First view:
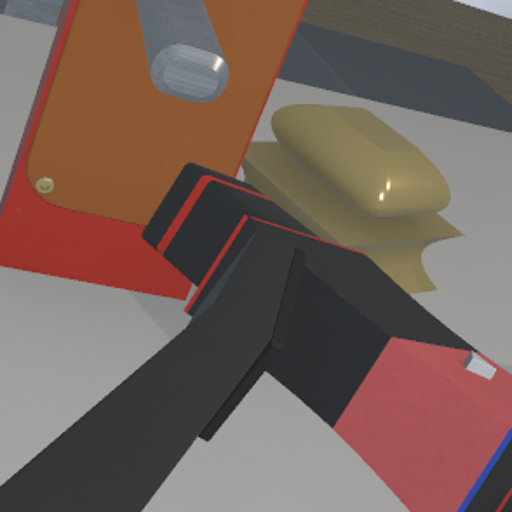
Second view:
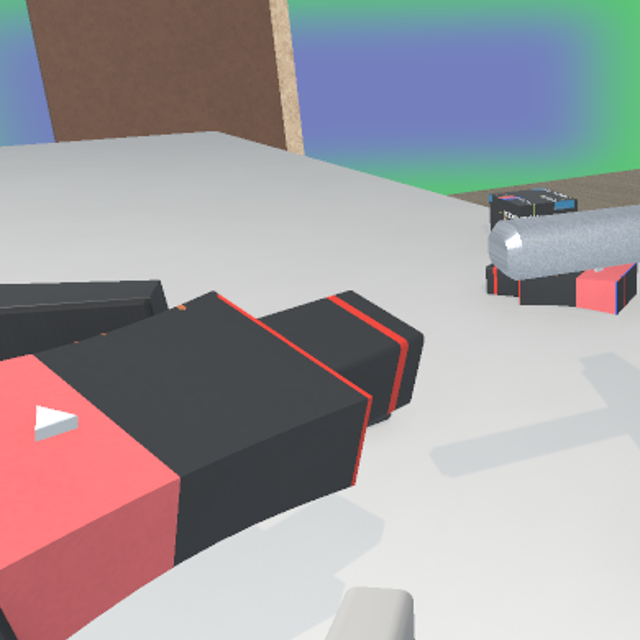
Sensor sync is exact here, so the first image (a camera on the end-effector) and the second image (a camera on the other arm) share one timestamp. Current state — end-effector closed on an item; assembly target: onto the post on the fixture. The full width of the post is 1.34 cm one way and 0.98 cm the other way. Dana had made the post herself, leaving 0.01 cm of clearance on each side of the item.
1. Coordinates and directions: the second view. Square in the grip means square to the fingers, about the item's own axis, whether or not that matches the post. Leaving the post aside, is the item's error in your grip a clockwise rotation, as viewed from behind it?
No
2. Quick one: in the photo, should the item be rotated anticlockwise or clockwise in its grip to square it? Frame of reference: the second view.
It should be rotated clockwise in its grip.
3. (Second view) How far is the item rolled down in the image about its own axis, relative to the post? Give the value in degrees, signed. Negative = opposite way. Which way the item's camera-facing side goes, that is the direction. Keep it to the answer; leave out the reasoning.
17
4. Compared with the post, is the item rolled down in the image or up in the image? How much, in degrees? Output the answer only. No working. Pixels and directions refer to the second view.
17 deg down
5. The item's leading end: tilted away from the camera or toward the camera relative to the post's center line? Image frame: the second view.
away
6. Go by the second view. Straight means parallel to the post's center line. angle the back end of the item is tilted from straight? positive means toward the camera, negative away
+31°
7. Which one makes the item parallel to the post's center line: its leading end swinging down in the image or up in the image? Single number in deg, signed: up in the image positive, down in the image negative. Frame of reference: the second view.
-8
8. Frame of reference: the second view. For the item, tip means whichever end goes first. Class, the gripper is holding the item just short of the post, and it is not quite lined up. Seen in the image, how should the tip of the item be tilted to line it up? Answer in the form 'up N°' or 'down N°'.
down 8°
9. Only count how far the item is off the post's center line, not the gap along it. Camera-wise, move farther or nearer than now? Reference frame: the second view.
Nearer
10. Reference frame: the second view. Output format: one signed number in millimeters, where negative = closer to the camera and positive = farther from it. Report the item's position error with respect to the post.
1
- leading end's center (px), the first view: (198, 209)
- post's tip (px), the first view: (191, 78)
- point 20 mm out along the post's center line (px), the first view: (205, 127)
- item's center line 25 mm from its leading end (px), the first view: (303, 296)
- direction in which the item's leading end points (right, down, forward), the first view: [-0.72, -0.48, 0.50]
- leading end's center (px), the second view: (380, 346)
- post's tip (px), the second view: (497, 251)
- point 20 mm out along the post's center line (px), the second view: (386, 266)
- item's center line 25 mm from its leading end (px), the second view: (255, 395)
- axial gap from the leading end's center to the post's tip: 23 mm
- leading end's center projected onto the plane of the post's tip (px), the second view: (506, 324)
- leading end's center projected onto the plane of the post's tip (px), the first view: (183, 146)
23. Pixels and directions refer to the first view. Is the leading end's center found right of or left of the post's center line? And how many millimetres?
4 mm left
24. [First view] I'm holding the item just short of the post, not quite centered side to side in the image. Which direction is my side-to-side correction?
Rightward.
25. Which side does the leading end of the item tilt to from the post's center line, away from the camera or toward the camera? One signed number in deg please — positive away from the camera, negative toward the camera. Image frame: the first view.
-16
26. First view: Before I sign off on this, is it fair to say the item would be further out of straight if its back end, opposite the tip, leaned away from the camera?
Yes
